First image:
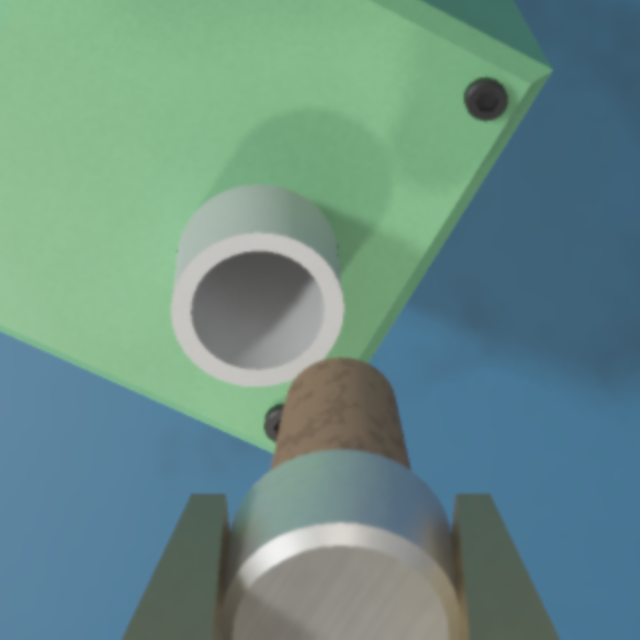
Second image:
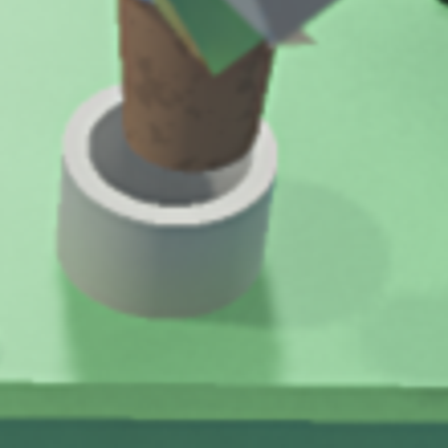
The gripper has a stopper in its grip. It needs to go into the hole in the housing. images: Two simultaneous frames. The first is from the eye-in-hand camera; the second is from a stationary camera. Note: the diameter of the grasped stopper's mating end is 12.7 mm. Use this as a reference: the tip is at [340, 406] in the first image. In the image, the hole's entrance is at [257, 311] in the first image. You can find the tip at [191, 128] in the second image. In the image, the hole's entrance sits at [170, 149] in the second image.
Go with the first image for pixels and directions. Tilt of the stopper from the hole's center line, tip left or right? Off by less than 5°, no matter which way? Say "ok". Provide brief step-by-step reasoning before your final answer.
Tip at [340, 406]
20 mm back along its center line: [340, 559]
If it were straight, that would be at [355, 558]
The difference has a component of 14.3 px left
At about 12.72 px/mm, that's 14.3 / 12.72 = 1.1 mm
Its rear end leans asin(1.1 / 20) = 3° that way, so its tip points right
Final answer: ok
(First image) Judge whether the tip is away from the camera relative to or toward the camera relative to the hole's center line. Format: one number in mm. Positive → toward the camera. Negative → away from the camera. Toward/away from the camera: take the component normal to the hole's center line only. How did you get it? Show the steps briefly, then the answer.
The first image: tip at [340, 406], hole at [257, 311]
The second image: tip at [191, 128], hole at [170, 149]
Let g be the gap along the axis, d the offset away from the first image's camera, and s the offset to the right in the first image
s ≈ 7.5 mm
In the first image it looks 8.6 mm out along the axis: 0.51 g + 0.86 d - 0.04 s = 8.6
In the second image it looks 1.8 mm out along the axis: 0.73 g - 0.43 d - 0.53 s = 1.8
Solving: g = 10.4 mm, d = 4.2 mm
Final answer: -4.2
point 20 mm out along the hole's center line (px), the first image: [257, 436]
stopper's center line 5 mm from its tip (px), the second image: [195, 77]
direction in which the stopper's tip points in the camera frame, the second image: [0.05, 0.68, 0.73]
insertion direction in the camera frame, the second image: [0.02, 0.65, 0.76]
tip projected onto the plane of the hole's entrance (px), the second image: [179, 225]
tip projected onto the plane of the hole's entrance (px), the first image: [334, 344]
